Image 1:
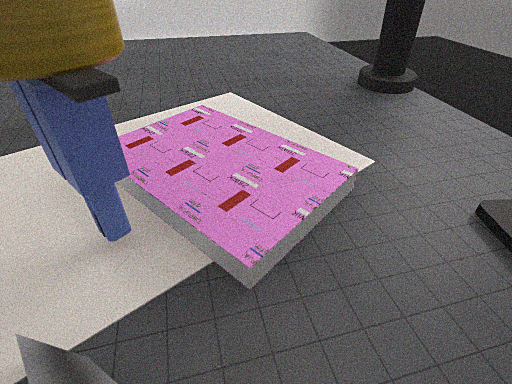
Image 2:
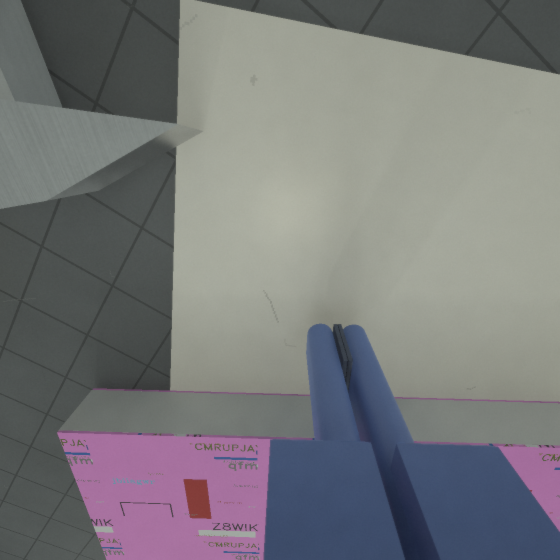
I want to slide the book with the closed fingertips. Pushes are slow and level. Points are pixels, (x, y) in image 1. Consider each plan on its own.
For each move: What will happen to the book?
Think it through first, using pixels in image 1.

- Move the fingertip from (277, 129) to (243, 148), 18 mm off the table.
Center of mass: (218, 167)
The line of the push goes through the center of mass.
That leaves almost no lever to turn it.
Answer: It slides along with almost no turn.

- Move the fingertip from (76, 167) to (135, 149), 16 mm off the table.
Center of mass: (218, 167)
Looking along the push, its line passes 69 mm left of the center of mass.
Pushing on the left turns it clockwise.
Answer: It slides, and turns clockwise by about 15° (seen from above).

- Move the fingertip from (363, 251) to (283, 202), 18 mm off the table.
Center of mass: (218, 167)
The line of the push goes through the center of mass.
That leaves almost no lever to turn it.
Answer: It slides along with almost no turn.

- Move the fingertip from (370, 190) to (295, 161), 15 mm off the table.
Center of mass: (218, 167)
Looking along the push, its line passes 49 mm right of the center of mass.
Pushing on the right turns it counterclockwise.
Answer: It slides, and turns counterclockwise by about 15° (seen from above).

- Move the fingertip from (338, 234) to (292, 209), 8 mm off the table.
Center of mass: (218, 167)
Looking along the push, its line passes 3 mm right of the center of mass.
That leaves almost no lever to turn it.
Answer: It slides along with almost no turn.

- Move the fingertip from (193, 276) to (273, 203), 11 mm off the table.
Center of mass: (218, 167)
Looking along the push, its line passes 69 mm right of the center of mass.
Pushing on the right turns it counterclockwise.
Answer: It slides, and turns counterclockwise by about 25° (seen from above).

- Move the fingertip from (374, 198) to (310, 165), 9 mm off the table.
Center of mass: (218, 167)
Looking along the push, its line passes 68 mm right of the center of mass.
Pushing on the right turns it counterclockwise.
Answer: It slides, and turns counterclockwise by about 15° (seen from above).

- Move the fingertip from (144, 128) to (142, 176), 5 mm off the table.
Center of mass: (218, 167)
Looking along the push, its line passes 70 mm right of the center of mass.
Pushing on the right turns it counterclockwise.
Answer: It slides, and turns counterclockwise by about 25° (seen from above).
